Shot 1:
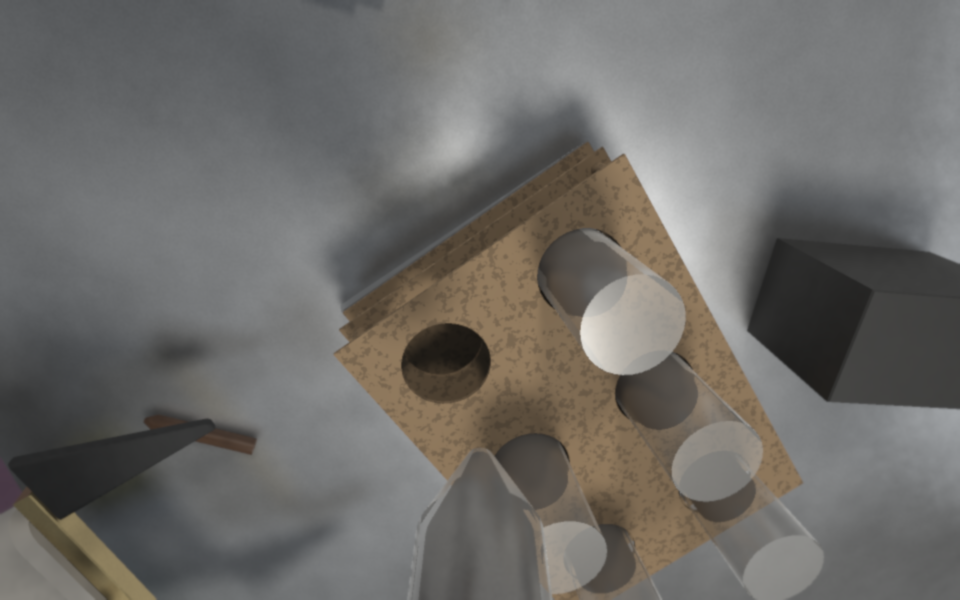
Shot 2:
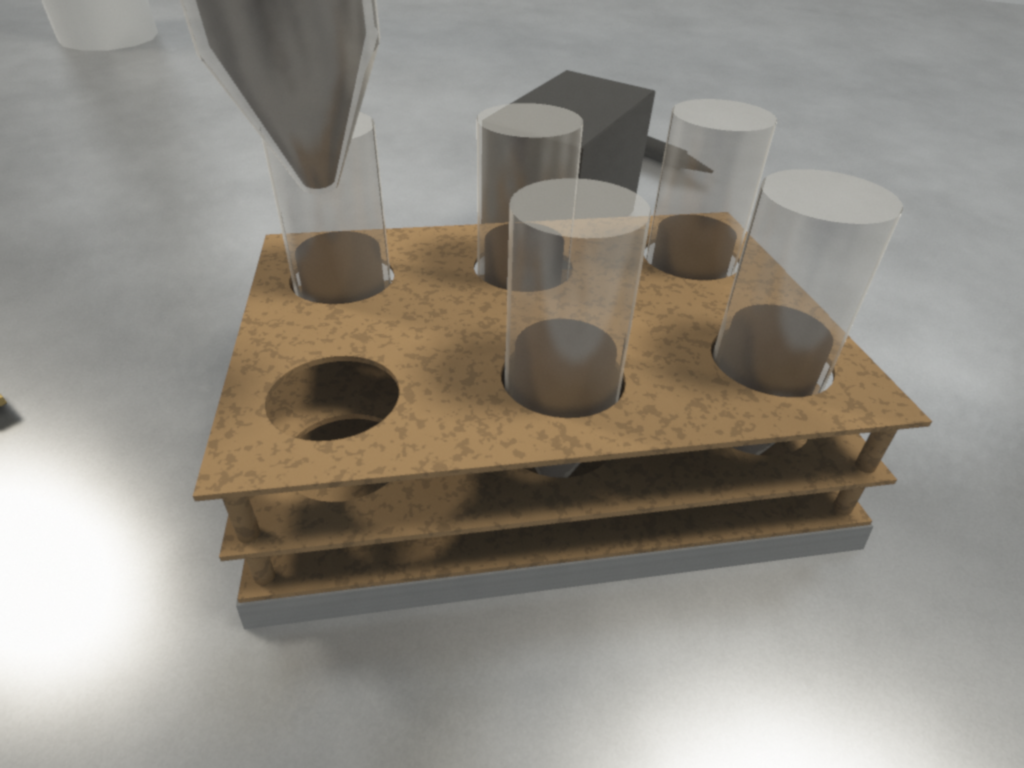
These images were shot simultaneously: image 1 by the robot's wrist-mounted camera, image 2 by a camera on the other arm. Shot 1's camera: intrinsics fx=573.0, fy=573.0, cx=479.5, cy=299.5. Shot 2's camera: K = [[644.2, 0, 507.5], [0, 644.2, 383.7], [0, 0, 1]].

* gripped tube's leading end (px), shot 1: [480, 458]
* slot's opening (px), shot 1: [446, 364]
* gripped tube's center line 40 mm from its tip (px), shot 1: [480, 591]
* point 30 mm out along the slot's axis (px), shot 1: [454, 411]
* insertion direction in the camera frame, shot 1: [-0.14, -0.36, 0.92]
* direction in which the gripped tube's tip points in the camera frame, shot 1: [0.00, -0.43, 0.90]
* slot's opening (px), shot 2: [333, 395]
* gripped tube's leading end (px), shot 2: [319, 183]
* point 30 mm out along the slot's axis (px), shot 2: [312, 284]
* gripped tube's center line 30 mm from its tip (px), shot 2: [284, 11]
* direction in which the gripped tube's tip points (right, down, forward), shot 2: [-0.03, 0.66, 0.75]
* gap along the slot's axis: 50.3 mm
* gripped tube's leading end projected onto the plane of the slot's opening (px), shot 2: [353, 386]
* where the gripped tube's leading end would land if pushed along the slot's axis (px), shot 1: [460, 369]

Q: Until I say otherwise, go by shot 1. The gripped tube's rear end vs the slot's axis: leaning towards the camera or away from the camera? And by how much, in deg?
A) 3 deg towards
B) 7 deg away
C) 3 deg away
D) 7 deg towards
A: C

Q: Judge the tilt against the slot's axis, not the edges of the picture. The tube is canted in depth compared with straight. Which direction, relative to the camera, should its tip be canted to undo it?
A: Away from the camera

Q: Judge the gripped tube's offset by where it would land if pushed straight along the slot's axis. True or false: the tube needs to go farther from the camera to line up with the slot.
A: False

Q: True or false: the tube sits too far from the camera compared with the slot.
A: True

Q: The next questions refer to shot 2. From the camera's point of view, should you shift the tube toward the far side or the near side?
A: The near side

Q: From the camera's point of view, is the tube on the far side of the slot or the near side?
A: The far side

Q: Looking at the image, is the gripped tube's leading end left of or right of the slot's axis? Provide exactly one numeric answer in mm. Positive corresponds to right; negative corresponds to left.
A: +4.9

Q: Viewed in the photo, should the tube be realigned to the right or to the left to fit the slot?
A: Left
